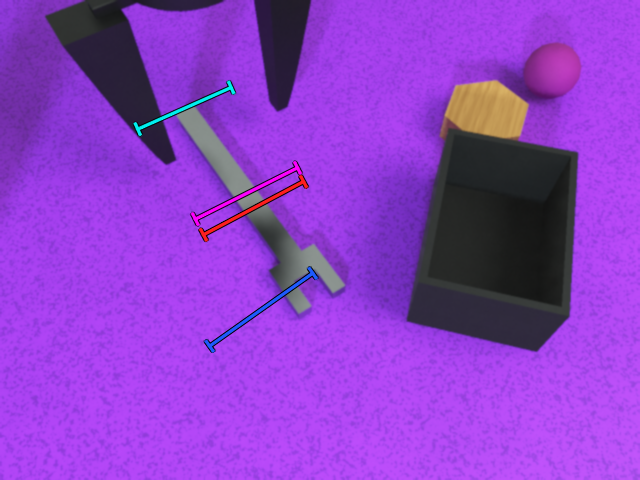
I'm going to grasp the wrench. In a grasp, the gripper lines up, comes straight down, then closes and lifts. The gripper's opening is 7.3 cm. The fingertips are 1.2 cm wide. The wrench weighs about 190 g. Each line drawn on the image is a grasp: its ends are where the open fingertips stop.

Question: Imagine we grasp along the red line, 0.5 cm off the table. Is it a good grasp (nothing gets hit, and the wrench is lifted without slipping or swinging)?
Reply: Yes
